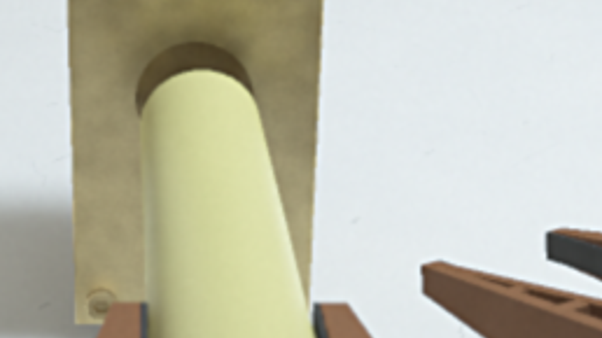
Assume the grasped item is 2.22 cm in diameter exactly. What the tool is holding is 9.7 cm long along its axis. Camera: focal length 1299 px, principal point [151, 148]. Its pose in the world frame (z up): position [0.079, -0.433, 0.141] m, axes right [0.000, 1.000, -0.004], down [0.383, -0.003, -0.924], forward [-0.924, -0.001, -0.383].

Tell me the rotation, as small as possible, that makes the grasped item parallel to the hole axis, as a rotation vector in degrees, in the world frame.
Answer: [0, -2, -1]

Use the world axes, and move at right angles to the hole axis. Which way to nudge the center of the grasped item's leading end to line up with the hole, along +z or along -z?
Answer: +z

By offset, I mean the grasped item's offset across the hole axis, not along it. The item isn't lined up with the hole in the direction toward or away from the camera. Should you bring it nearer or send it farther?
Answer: Nearer

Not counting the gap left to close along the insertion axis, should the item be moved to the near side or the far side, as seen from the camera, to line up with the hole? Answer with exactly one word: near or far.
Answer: near

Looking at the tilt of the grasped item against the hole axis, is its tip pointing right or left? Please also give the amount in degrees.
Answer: 1.0° left

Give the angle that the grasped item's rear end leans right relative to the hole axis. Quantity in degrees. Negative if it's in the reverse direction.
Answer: 1.0

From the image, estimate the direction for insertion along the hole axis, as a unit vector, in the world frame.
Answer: [-1.00, 0.00, 0.00]

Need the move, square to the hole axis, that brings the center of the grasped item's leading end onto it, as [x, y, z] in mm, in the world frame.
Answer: [0.0, -0.7, 1.7]

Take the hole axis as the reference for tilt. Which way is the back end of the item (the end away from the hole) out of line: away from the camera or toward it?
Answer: Away from the camera

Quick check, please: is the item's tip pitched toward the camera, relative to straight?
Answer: Yes
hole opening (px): [194, 98]
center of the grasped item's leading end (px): [199, 126]
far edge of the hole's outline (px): [199, 152]
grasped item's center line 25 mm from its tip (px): [208, 185]
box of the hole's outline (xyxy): [135, 42, 253, 151]
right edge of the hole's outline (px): [253, 92]
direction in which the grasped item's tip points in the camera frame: [-0.02, -0.41, 0.91]
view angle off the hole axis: 20.4°
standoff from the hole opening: 11 mm
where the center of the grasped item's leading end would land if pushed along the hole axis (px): [198, 106]
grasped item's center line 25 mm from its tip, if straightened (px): [205, 181]
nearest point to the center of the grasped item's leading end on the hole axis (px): [196, 118]
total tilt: 2.2°
